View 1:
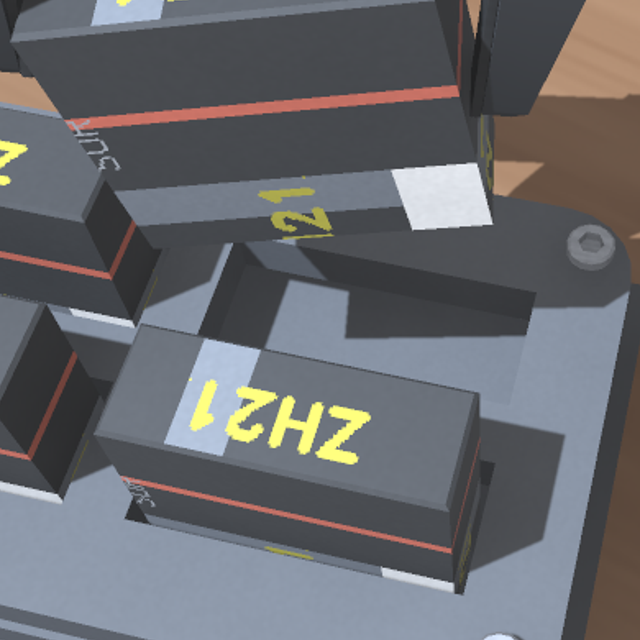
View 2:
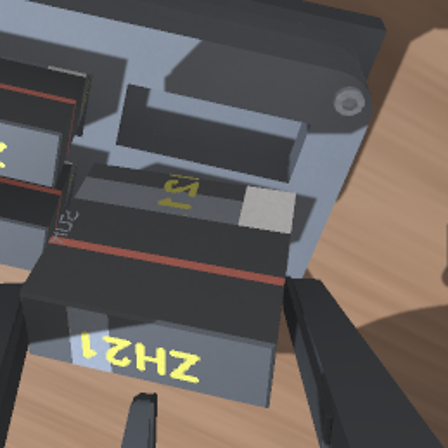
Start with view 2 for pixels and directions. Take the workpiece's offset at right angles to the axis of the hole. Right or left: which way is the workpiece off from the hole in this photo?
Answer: It's off to the left.

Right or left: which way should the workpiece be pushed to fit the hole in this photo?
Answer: It should be pushed to the right.

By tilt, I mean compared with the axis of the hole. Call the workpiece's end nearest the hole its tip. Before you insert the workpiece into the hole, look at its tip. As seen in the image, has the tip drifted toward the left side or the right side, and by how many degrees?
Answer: The right side, 9 degrees

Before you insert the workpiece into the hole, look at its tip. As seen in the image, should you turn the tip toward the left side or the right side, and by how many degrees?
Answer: The left side, 9 degrees

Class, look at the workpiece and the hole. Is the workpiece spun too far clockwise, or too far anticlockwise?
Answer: anticlockwise

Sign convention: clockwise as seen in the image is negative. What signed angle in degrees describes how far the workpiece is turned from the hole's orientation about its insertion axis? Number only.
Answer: 12

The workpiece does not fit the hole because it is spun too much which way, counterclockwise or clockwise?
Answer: counterclockwise

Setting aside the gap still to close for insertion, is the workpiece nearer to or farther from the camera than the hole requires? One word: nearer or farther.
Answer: nearer

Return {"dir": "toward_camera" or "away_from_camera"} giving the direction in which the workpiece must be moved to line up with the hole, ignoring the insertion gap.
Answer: {"dir": "away_from_camera"}
